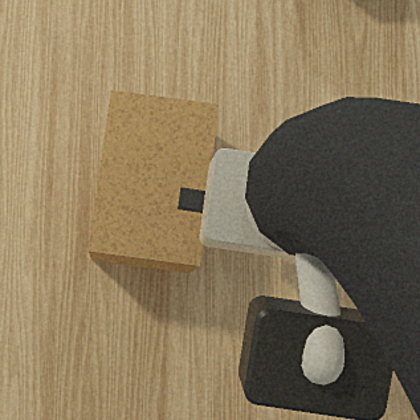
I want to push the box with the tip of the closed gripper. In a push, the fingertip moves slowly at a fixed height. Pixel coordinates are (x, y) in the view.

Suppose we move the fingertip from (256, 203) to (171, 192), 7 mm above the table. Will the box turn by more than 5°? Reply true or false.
false
